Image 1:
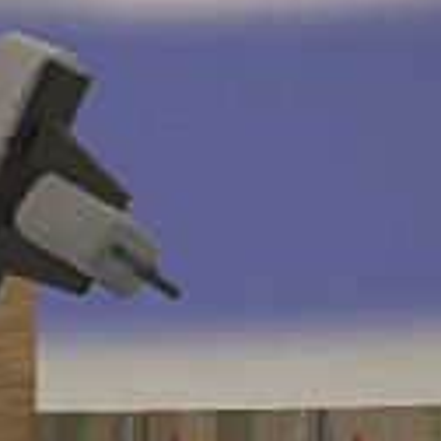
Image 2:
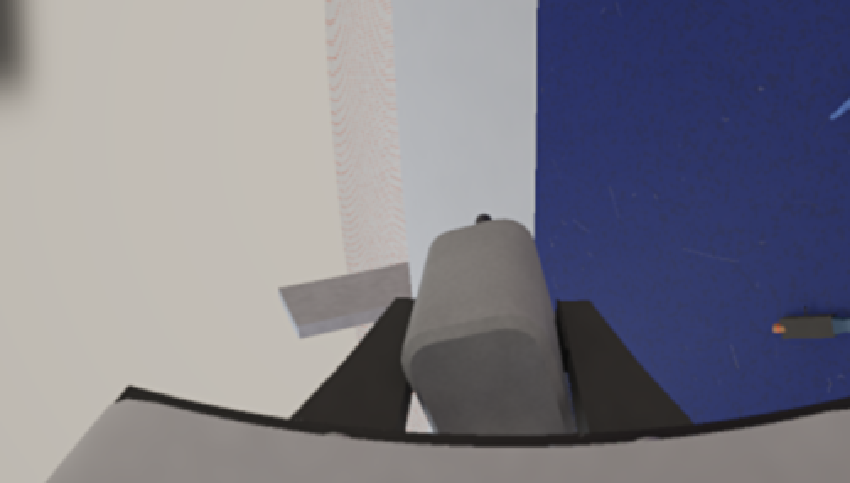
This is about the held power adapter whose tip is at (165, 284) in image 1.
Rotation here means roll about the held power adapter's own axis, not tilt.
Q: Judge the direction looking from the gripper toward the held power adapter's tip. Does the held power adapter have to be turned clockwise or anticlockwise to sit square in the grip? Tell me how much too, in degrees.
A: 16 degrees clockwise

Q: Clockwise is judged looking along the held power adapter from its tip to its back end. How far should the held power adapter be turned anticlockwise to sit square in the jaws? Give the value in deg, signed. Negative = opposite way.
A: 16
